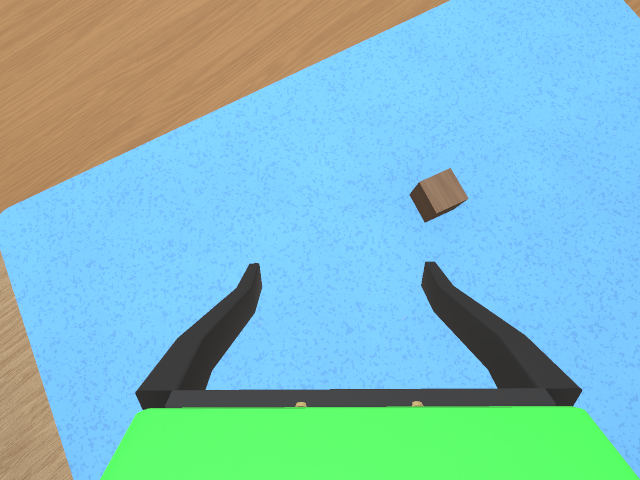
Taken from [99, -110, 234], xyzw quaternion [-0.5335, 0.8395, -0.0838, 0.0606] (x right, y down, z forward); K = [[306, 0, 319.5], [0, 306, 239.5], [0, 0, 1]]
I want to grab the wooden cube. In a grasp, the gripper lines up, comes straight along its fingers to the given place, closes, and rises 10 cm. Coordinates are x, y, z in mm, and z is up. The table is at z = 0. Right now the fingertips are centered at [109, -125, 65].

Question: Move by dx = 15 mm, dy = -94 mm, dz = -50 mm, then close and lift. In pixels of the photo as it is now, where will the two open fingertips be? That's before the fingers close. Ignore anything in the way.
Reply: [383, 209] and [504, 208]

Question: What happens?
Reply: It's held firmly, and lifts cleanly.

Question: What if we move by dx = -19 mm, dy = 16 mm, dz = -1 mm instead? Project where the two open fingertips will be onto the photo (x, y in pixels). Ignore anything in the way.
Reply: [248, 320] and [414, 319]

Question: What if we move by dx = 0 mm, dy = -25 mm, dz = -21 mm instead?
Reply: [304, 261] and [447, 260]

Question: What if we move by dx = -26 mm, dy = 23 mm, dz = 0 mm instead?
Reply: [240, 338] and [408, 336]

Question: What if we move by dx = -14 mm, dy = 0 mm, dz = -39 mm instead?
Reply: [280, 300] and [414, 299]
